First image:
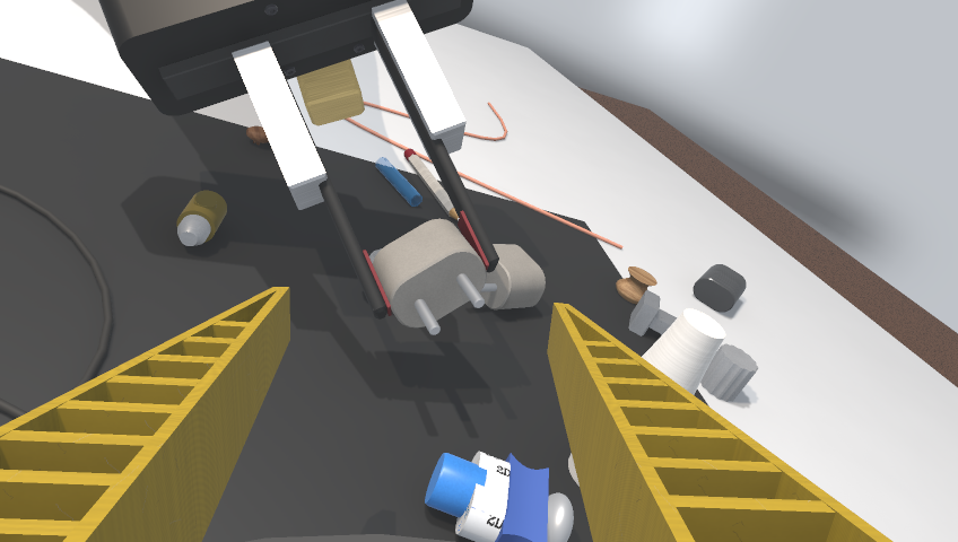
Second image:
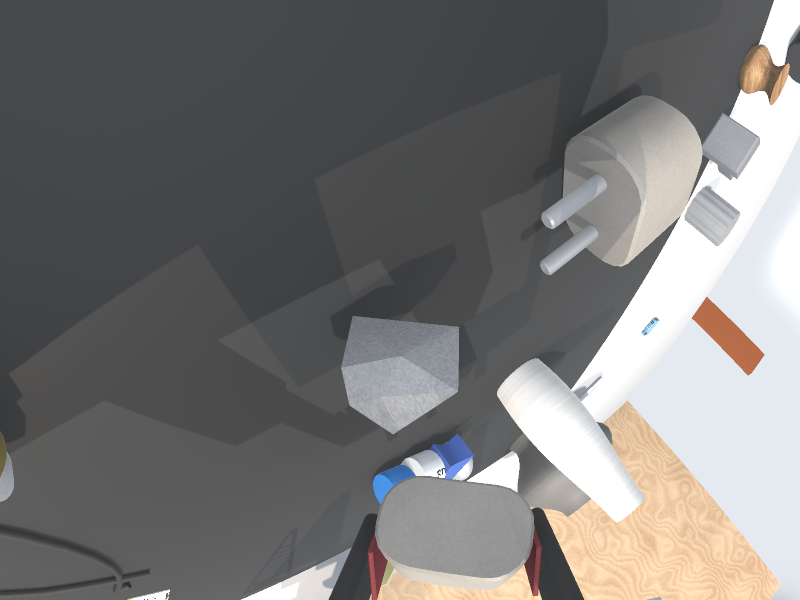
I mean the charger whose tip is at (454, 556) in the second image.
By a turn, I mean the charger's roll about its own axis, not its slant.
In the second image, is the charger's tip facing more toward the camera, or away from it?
away
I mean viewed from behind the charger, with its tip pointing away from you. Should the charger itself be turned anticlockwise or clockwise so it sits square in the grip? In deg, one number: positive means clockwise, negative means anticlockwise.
-10.6
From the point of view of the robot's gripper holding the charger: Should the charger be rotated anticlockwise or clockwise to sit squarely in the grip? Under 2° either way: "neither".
anticlockwise
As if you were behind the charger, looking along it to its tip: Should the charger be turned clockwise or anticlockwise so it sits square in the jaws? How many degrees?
10.6° anticlockwise
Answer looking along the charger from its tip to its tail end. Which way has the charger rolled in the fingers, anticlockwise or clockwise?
anticlockwise
